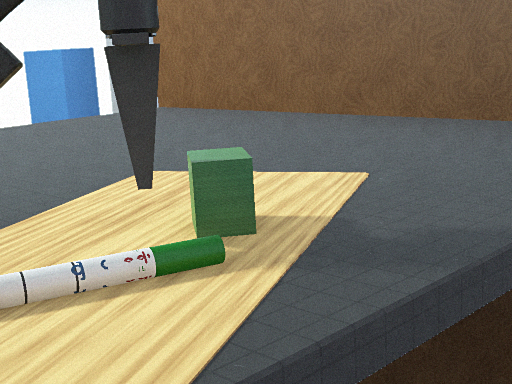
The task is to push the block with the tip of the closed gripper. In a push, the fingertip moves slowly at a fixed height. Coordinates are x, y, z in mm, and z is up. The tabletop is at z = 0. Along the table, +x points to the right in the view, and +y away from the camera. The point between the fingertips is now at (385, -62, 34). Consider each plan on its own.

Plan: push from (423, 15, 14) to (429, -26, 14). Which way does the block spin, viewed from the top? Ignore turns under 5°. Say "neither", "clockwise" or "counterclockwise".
neither

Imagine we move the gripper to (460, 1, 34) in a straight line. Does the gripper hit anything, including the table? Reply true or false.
true

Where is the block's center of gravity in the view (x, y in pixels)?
(220, 190)

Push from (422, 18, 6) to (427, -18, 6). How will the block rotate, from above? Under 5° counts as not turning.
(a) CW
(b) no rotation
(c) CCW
b

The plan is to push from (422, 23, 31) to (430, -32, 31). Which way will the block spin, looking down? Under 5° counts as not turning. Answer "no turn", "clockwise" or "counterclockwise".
no turn

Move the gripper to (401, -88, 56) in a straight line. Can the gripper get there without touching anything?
Yes

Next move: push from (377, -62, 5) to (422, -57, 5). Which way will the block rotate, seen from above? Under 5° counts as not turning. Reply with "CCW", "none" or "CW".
CCW

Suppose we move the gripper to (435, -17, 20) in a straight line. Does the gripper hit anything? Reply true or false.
true

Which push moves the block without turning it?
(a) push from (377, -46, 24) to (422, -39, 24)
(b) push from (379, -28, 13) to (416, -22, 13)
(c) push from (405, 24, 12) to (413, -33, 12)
(a)

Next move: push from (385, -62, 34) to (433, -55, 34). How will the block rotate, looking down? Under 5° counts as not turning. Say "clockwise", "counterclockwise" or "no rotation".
counterclockwise

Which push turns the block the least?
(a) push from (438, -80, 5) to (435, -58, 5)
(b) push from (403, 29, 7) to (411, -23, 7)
(a)

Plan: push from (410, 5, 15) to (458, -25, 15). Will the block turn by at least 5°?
Yes.

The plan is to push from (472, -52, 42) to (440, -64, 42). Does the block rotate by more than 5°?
Yes.
